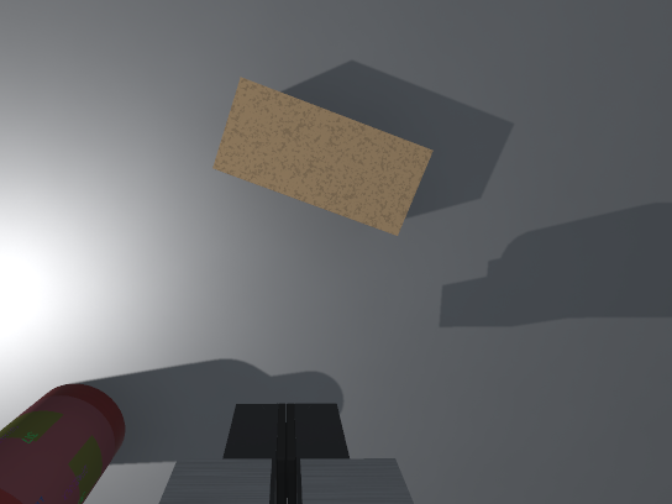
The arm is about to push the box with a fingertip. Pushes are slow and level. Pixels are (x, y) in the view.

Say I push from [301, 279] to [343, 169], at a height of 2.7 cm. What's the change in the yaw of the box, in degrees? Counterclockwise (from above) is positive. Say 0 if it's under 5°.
20
